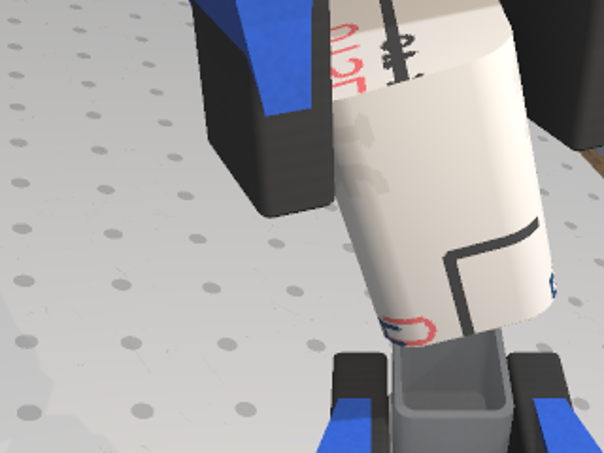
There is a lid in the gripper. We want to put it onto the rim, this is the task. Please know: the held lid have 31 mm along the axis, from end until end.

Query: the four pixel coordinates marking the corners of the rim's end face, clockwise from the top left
(392, 310), (498, 310), (516, 418), (395, 418)
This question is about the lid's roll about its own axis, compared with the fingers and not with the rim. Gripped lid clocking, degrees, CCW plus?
-22°
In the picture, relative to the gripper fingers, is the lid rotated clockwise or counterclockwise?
It's rotated clockwise.
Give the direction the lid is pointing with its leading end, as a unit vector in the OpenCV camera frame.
[0.27, 0.72, 0.64]
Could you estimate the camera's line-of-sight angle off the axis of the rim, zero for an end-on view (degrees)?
48
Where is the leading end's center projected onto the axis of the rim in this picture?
(457, 268)
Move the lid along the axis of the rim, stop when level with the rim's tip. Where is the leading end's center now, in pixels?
(450, 359)
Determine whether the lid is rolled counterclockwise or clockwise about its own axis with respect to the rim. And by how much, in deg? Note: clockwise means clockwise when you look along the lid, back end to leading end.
4° counterclockwise
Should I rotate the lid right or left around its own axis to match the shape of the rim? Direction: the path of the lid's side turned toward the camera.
Left
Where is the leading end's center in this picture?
(458, 267)
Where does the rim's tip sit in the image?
(450, 360)
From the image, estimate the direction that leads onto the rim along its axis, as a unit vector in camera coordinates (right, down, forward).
[0.00, 0.74, 0.68]
